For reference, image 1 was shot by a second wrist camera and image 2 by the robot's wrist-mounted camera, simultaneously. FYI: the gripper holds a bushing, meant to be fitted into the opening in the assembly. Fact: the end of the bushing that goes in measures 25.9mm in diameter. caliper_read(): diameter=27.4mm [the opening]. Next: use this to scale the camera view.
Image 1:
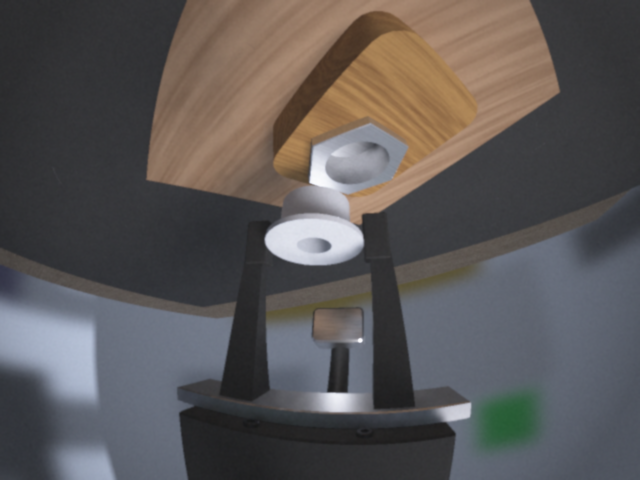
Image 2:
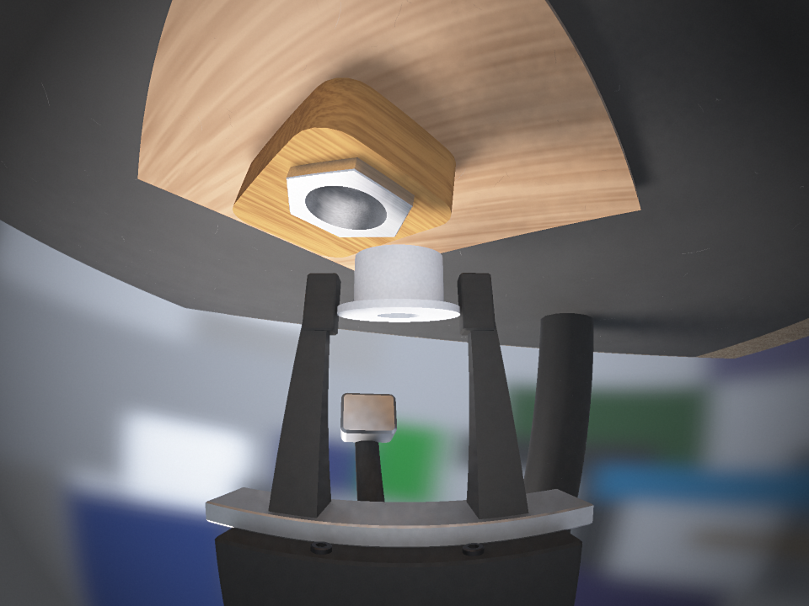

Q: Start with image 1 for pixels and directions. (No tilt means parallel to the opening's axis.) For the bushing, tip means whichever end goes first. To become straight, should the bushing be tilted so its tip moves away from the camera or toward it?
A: It should be tilted so its tip moves toward the camera.

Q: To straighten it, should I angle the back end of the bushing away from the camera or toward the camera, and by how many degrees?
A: Away from the camera, 7 degrees

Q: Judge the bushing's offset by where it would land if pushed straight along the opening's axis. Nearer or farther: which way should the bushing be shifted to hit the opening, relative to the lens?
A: Nearer

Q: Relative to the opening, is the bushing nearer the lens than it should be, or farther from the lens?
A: Farther

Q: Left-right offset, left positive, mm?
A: 20 mm

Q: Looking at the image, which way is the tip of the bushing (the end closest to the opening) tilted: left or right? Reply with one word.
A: right

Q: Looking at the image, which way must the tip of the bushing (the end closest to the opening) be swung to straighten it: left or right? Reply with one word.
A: left
